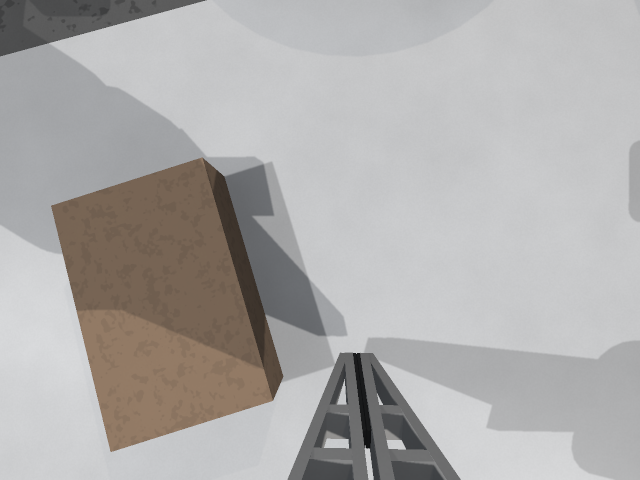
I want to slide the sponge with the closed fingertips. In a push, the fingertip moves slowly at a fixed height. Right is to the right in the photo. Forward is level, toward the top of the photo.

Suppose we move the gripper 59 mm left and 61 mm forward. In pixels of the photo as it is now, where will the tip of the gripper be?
[208, 205]

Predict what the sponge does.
It slides, and turns counterclockwise by about 15° (seen from above).

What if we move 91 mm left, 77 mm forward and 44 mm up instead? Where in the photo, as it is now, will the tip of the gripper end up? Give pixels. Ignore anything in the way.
[37, 117]
